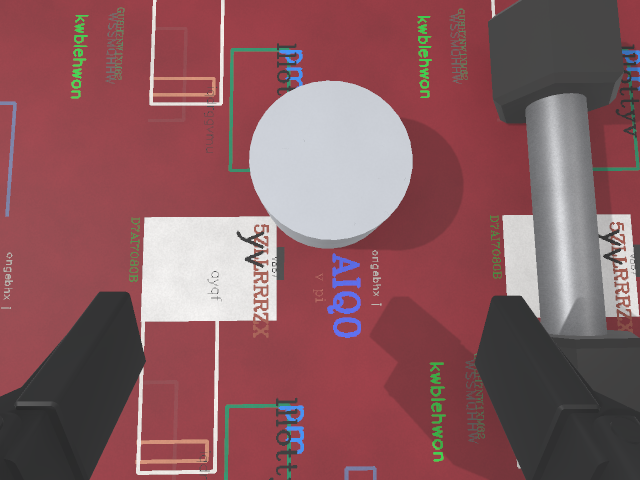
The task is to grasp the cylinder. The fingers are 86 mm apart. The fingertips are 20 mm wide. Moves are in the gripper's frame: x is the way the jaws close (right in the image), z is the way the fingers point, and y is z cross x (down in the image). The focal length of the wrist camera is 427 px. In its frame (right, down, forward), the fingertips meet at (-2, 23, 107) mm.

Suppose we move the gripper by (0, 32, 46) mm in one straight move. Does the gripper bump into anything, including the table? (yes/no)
no

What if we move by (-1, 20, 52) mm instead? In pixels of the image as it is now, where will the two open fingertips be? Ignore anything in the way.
(195, 277) and (421, 279)

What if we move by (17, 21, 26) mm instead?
(230, 326) and (492, 328)
